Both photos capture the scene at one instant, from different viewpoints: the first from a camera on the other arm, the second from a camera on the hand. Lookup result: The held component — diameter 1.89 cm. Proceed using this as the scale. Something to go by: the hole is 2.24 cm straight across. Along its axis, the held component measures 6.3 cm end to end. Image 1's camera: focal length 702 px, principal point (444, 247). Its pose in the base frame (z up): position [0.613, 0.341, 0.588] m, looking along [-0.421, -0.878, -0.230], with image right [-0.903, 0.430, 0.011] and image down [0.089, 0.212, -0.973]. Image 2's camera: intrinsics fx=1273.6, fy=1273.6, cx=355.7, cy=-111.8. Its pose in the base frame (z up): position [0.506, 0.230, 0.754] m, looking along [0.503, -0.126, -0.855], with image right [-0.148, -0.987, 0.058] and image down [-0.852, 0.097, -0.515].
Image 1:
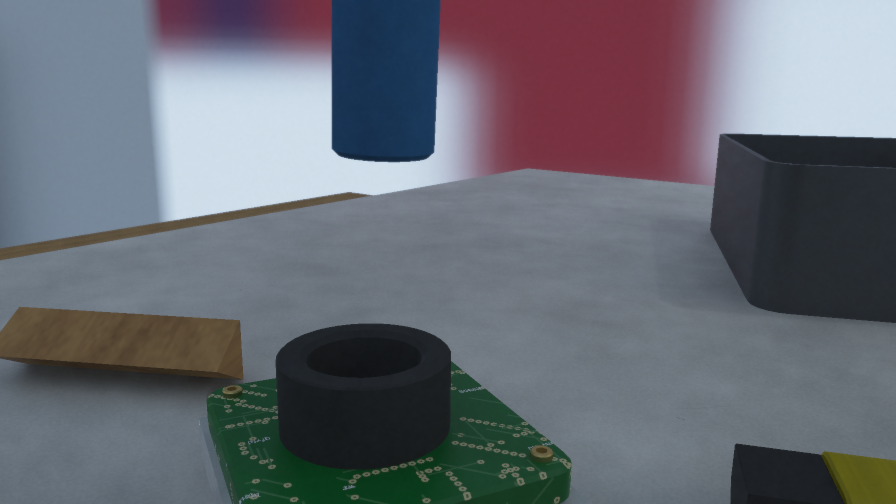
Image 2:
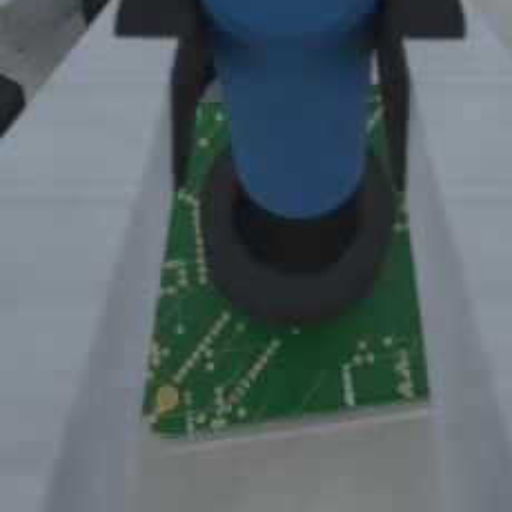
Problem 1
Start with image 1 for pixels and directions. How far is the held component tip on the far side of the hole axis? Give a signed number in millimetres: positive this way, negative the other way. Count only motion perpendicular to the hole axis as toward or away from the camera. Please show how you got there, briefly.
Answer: Image 1: leading end at (383, 155), hole at (364, 351)
Image 2: leading end at (300, 155), hole at (297, 207)
Let g be the gap along the axis, d the offset away from image 1's camera, and s the offset to the right in image 1
s ≈ 4.0 mm
In image 1 it looks 35.6 mm out along the axis: 0.93 g + 0.37 d - 0.01 s = 35.6
In image 2 it looks 0.0 mm across the axis (right is positive): 0.99 d - 0.16 s = 0.0
Solving: g = 38.1 mm, d = 0.6 mm
Answer: 0.6
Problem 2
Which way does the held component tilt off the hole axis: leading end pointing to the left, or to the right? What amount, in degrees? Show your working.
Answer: Leading end at (383, 155)
20 mm back along its center line: (385, 42)
If it were straight, that would be at (382, 42)
The difference has a component of 3.5 px to the right
At about 5.67 px/mm, that's 3.5 / 5.67 = 0.6 mm
Its top leans asin(0.6 / 20) = 2° that way, so its leading end points to the left
Answer: Left, 2 degrees
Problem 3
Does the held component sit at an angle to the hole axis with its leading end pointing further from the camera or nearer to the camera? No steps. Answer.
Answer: Further
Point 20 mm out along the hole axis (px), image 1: (362, 252)
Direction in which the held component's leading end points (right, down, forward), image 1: [-0.05, 0.96, 0.26]
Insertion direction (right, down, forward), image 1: [-0.01, 0.97, 0.23]
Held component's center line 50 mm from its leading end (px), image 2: (291, 14)
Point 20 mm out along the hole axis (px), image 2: (299, 169)
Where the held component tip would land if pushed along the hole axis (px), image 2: (295, 230)
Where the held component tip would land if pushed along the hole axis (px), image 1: (384, 349)
